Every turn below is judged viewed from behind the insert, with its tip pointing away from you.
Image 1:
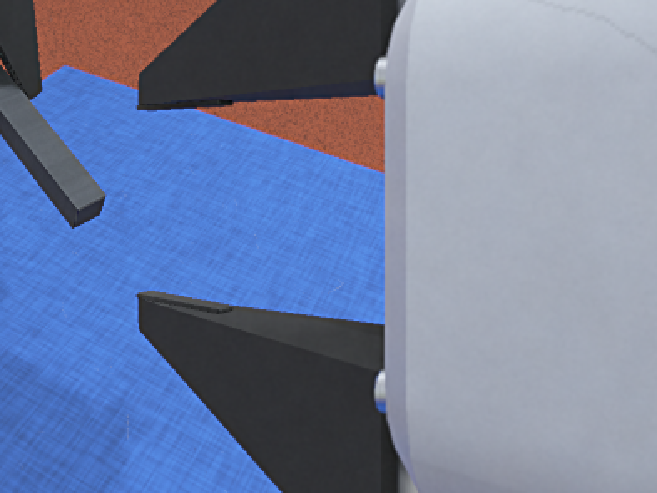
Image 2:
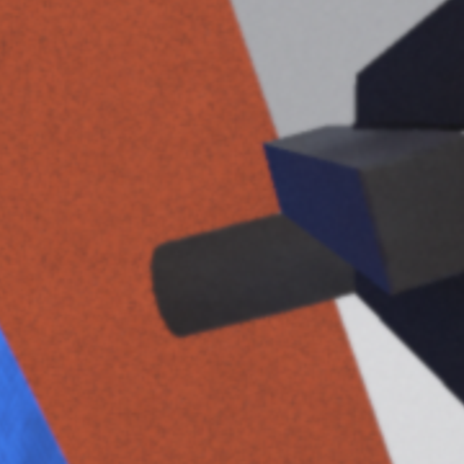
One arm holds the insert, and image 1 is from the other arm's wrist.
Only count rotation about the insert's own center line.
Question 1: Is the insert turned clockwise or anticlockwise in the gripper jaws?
Anticlockwise

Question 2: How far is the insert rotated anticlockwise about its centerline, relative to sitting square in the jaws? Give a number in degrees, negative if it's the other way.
15

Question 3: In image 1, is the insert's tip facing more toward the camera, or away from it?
Toward
